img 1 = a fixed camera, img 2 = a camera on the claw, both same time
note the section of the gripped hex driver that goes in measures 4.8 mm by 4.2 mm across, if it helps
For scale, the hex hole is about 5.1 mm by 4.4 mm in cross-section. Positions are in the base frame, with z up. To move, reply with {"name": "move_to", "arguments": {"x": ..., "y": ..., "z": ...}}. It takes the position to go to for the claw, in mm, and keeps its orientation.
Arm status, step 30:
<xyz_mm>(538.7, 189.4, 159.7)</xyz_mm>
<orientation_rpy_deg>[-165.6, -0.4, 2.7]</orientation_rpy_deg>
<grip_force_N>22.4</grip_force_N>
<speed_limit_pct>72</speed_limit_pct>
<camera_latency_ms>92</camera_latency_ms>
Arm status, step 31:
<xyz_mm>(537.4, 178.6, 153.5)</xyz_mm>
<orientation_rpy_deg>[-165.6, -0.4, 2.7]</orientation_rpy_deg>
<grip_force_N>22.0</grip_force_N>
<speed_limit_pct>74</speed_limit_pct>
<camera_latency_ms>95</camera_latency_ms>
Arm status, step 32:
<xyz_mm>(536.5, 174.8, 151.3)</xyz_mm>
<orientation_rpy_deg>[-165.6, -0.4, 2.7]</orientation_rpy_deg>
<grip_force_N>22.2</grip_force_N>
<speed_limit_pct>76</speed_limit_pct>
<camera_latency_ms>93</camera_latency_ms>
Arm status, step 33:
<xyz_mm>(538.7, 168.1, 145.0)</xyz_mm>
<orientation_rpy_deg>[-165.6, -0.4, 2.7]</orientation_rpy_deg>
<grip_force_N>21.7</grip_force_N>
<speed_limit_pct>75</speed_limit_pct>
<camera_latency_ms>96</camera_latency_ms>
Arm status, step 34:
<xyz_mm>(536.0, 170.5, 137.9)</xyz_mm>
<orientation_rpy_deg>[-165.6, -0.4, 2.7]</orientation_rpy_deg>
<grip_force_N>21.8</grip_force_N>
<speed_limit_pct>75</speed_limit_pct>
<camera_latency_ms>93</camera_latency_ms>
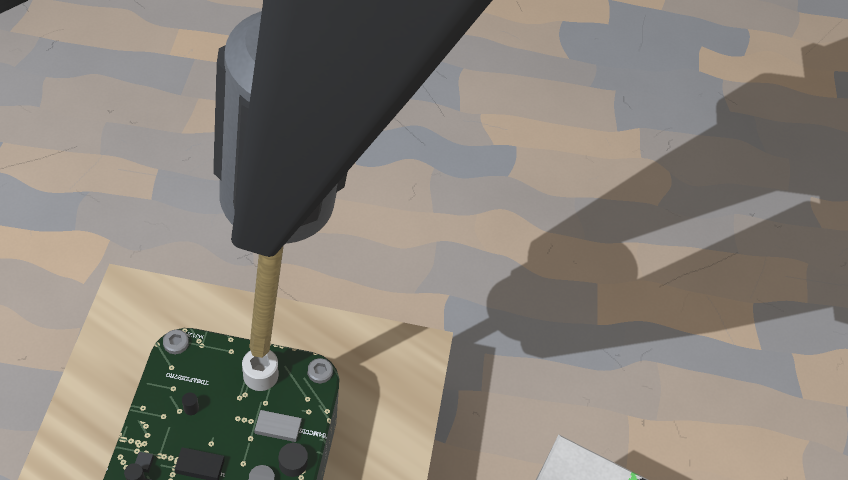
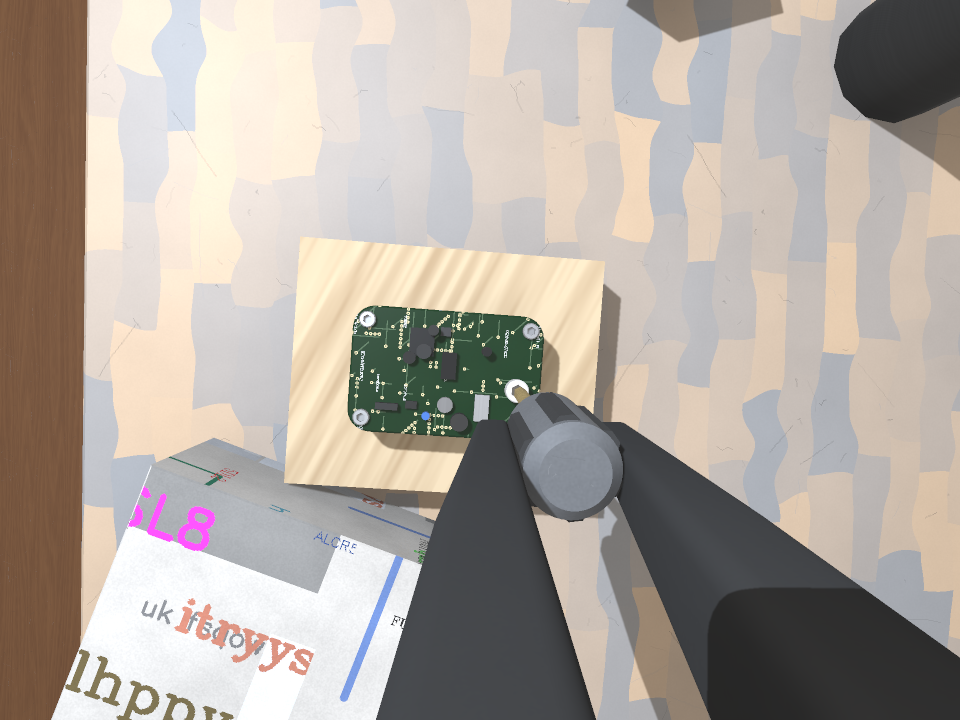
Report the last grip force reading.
21.8 N
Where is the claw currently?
(536.0, 170.5, 137.9)
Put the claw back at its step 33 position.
{"name": "move_to", "arguments": {"x": 538.7, "y": 168.1, "z": 145.0}}
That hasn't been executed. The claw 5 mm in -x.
{"name": "move_to", "arguments": {"x": 531.0, "y": 170.5, "z": 137.9}}
